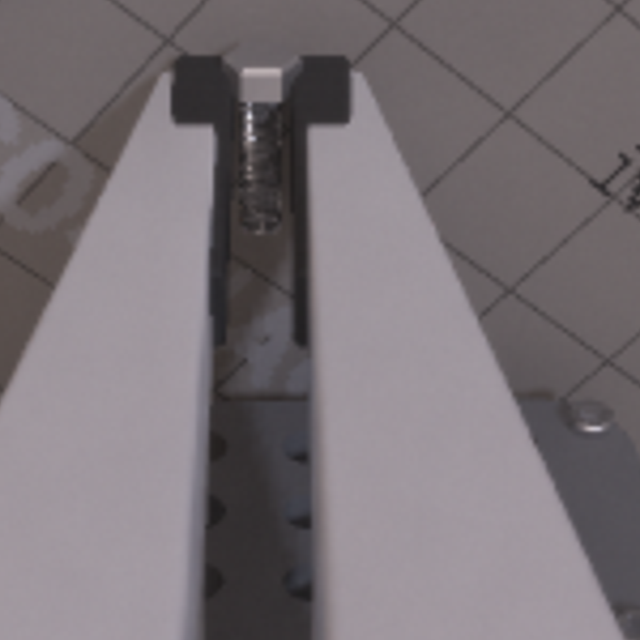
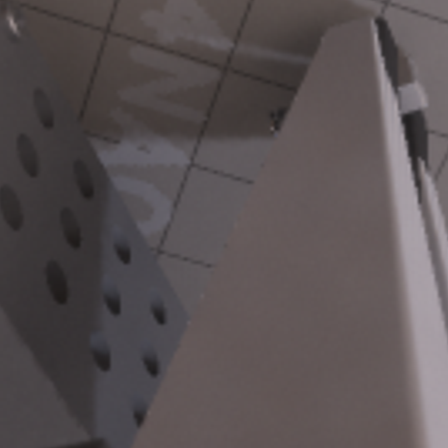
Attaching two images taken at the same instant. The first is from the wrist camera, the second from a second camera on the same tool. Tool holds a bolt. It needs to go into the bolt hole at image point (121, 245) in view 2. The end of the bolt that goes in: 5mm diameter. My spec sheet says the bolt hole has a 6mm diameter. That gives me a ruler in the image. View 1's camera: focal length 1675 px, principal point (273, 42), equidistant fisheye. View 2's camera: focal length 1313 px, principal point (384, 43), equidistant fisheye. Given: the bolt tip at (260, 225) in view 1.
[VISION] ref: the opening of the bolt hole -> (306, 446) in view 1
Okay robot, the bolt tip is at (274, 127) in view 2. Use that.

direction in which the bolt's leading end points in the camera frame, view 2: [-0.94, 0.32, 0.09]

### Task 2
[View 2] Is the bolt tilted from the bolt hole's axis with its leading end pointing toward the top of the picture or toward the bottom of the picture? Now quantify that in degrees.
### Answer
down, 1°
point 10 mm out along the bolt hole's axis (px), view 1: (307, 384)
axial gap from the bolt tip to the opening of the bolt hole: 26.3 mm
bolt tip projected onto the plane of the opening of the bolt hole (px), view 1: (261, 396)

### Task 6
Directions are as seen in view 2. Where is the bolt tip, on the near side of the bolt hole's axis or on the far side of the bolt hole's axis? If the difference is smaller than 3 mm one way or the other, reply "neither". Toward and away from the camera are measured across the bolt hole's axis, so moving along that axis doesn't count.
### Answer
far side

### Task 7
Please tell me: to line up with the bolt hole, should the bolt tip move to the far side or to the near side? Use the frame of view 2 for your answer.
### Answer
near side
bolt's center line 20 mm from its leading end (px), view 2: (403, 85)
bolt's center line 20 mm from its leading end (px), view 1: (261, 73)
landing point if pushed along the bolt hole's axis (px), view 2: (113, 177)
